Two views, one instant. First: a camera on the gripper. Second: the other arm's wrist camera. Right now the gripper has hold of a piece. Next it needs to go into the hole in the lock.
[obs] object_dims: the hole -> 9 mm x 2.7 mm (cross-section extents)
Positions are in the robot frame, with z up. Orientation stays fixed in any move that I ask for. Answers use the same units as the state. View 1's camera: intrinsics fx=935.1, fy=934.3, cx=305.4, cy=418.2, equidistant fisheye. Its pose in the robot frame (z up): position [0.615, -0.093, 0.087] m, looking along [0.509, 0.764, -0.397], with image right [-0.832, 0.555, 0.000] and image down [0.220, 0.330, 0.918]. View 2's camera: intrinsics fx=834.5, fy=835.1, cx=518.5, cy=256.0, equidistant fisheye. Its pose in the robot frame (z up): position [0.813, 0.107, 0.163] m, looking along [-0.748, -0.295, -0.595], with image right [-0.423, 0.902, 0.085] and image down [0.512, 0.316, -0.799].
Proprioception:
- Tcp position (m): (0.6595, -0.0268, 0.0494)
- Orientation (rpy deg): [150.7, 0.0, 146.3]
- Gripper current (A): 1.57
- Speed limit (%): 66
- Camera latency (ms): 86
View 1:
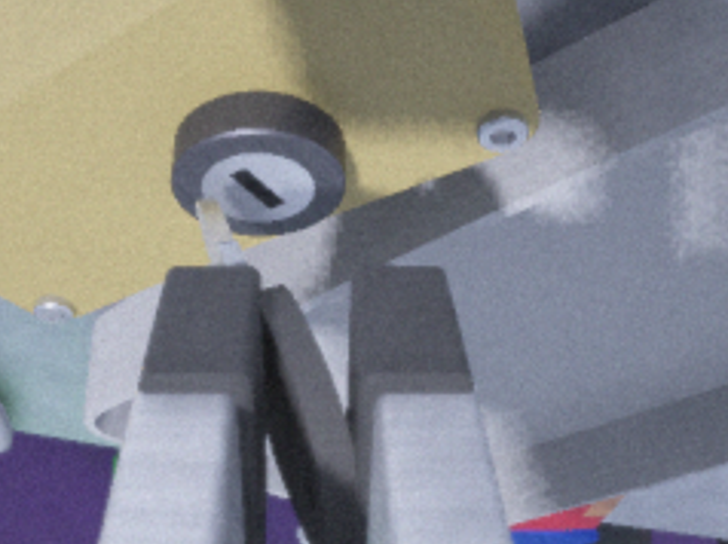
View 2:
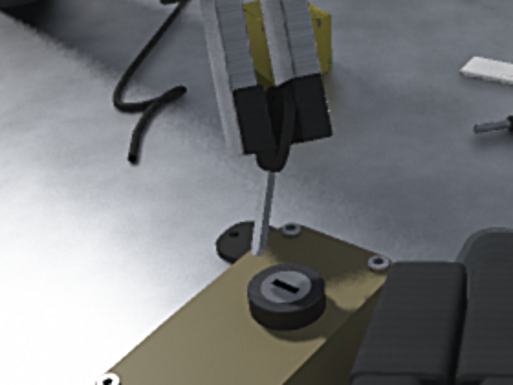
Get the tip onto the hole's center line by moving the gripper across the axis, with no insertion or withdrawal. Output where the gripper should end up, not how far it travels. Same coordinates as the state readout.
(0.6587, -0.0178, 0.0494)
